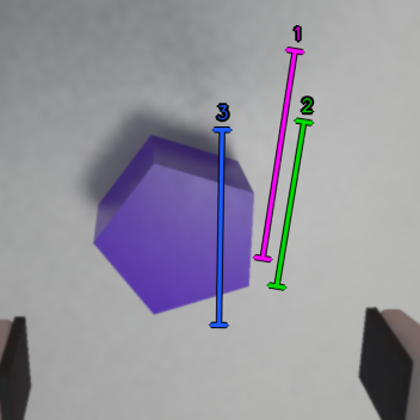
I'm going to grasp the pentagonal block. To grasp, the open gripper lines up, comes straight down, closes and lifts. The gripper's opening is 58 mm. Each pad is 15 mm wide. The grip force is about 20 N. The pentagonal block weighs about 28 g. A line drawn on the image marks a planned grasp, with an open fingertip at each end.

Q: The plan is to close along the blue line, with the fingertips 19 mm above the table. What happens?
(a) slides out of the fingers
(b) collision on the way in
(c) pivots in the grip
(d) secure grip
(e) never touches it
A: d
